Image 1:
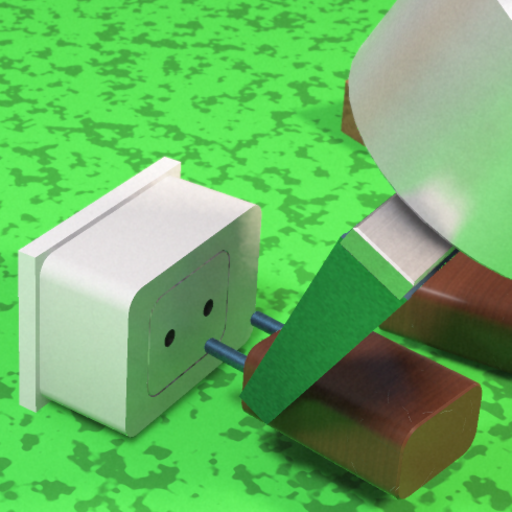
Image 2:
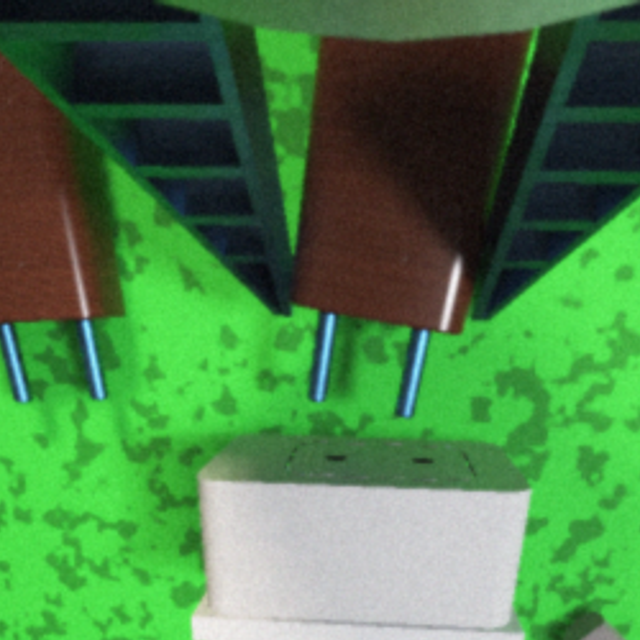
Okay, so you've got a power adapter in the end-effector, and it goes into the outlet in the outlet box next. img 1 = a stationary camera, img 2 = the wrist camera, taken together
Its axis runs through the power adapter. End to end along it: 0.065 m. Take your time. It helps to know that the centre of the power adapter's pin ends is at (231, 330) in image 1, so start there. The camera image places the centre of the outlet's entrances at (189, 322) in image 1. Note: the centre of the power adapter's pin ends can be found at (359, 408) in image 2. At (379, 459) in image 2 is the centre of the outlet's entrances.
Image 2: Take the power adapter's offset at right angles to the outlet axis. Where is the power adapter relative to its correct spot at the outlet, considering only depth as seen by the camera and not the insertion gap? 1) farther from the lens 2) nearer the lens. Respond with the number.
1
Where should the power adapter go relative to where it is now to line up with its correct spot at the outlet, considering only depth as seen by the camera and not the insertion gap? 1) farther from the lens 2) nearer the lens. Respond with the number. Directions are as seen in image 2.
2
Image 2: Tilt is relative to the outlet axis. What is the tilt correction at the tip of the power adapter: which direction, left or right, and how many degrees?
Right, 8°
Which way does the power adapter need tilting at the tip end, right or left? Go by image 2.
Right
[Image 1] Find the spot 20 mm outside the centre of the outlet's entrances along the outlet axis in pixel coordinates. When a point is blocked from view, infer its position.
(253, 348)
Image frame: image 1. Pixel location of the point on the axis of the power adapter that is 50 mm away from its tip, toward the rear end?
(388, 413)
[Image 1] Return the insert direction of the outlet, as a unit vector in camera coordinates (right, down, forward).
[-0.77, -0.26, 0.59]
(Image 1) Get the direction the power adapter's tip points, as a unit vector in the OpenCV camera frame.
[-0.67, -0.32, 0.67]
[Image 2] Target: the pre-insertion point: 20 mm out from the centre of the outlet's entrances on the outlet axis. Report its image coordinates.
(384, 361)
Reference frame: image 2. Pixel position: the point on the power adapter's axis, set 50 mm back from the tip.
(410, 120)
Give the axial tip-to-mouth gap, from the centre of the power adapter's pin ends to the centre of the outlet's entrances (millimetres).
10 mm
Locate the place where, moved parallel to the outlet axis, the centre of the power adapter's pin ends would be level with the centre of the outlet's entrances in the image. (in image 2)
(358, 457)
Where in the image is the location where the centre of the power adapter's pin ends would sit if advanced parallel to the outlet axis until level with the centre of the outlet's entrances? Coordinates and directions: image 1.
(198, 317)
